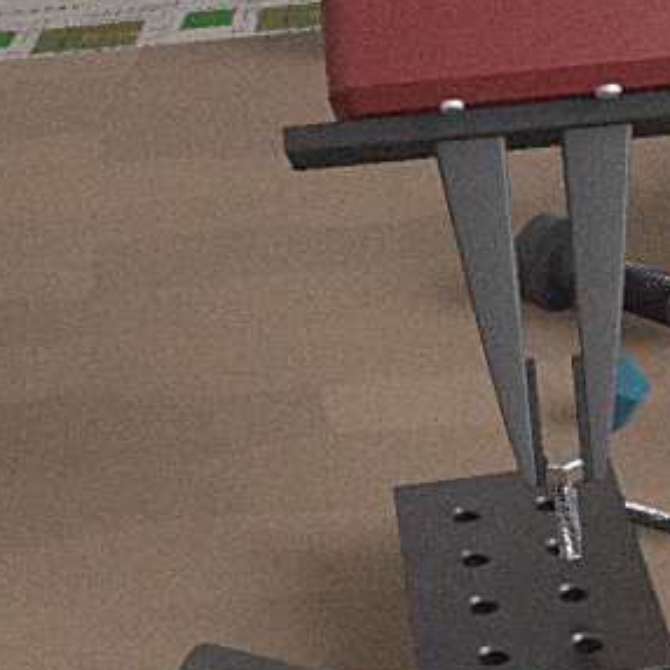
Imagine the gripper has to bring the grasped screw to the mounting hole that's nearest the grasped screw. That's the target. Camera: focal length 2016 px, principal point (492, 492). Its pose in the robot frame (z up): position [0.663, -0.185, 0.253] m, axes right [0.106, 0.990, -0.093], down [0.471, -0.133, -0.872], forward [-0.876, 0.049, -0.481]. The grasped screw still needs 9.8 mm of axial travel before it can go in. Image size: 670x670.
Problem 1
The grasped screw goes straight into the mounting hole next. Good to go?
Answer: Yes. It's lined up and straight, so guide it straight in.

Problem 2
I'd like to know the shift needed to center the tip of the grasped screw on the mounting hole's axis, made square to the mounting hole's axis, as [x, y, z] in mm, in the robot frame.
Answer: [0.4, -0.3, 0.0]

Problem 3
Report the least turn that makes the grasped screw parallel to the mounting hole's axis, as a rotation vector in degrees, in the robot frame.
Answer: [0, 0, 0]

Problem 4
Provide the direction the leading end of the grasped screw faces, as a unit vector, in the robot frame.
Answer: [0.00, 0.00, -1.00]
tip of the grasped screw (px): (570, 554)
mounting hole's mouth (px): (573, 592)
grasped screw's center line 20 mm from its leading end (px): (564, 475)
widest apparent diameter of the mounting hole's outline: 29 px
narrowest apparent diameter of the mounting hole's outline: 15 px
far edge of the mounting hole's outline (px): (572, 584)
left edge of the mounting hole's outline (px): (558, 593)
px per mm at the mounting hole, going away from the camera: 2.3
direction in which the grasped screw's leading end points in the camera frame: [0.09, 0.87, 0.48]
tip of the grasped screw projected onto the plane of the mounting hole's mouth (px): (574, 591)
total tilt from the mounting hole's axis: 0.0°
